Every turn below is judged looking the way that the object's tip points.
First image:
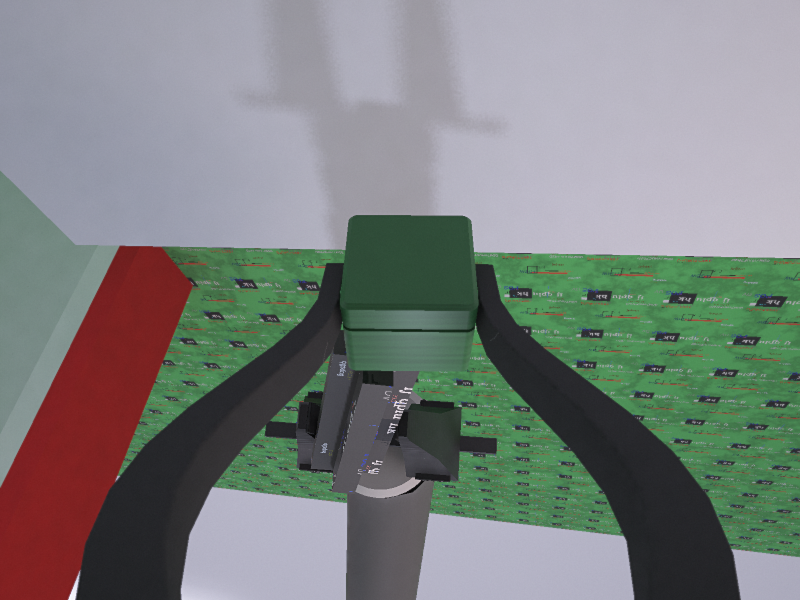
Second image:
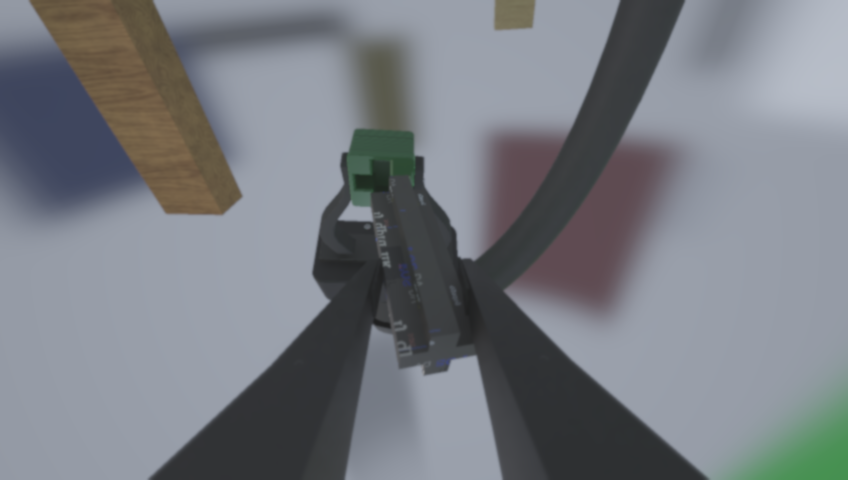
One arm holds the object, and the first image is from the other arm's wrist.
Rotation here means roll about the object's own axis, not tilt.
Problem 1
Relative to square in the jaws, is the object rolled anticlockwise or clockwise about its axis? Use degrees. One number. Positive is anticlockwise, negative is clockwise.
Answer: -5
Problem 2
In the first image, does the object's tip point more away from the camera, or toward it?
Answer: Toward
